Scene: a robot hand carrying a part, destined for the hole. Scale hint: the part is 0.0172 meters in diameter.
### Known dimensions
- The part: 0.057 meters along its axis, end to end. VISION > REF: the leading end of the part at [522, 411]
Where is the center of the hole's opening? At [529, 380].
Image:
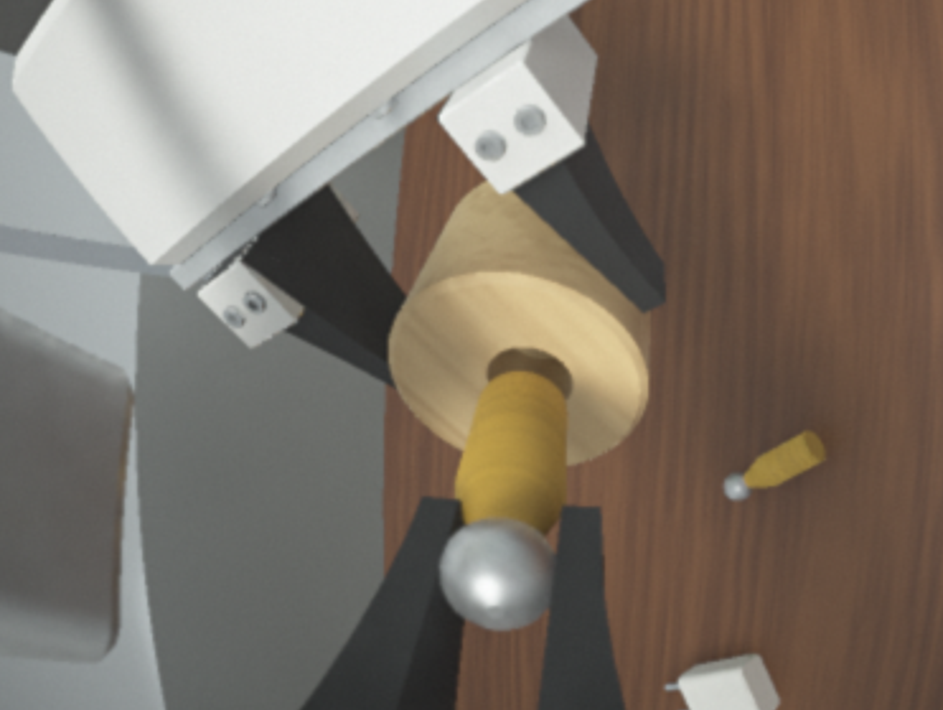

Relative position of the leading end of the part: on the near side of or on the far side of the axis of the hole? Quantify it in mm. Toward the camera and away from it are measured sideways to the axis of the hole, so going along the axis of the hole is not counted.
0 mm
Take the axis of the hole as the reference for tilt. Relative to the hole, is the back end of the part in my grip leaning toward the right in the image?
Yes
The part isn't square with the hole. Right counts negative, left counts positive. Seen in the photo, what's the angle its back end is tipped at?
-2°
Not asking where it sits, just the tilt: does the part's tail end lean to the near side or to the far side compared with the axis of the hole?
Near side
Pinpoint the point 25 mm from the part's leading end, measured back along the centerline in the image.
[512, 479]
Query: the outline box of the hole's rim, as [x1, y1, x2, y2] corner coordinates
[486, 346, 573, 411]
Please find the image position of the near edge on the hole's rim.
[537, 348]
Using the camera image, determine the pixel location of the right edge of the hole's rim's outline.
[572, 390]
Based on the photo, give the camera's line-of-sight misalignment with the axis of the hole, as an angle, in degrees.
44
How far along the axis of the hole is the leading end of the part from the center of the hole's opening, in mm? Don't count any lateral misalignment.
9 mm
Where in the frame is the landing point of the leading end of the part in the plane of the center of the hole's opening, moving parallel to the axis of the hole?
[529, 380]
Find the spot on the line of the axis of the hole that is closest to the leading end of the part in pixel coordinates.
[522, 411]
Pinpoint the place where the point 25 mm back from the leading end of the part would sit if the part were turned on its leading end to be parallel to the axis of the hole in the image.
[498, 512]
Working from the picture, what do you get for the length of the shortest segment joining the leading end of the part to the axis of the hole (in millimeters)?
0
